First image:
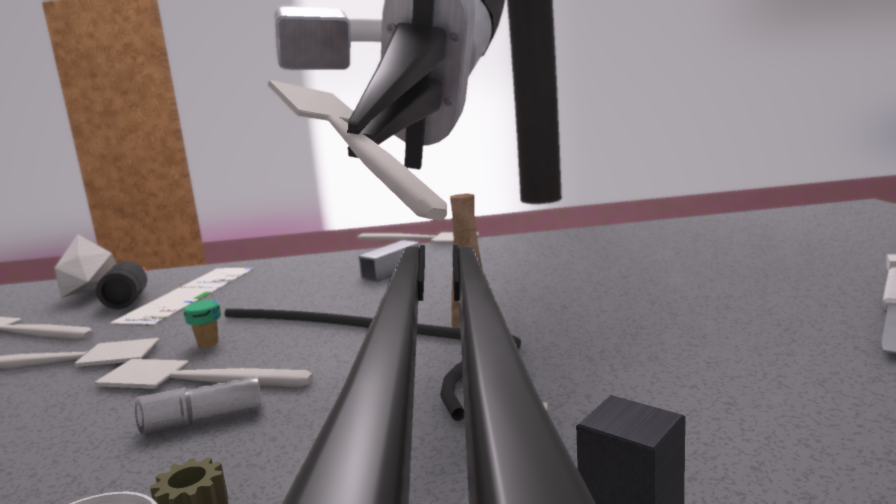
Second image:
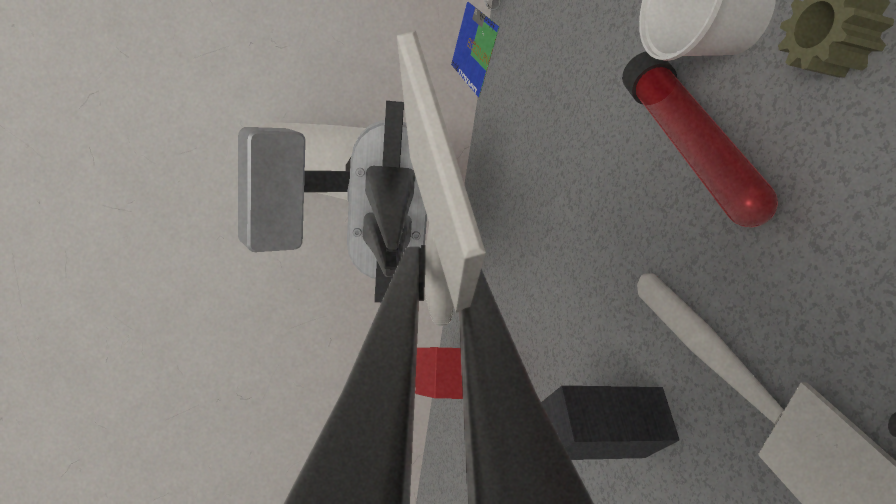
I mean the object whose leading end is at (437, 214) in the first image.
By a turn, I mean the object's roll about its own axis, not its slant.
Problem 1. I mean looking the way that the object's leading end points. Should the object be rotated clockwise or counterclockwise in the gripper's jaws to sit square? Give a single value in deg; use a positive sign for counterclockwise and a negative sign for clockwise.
-16

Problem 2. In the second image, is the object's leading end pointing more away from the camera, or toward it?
Away
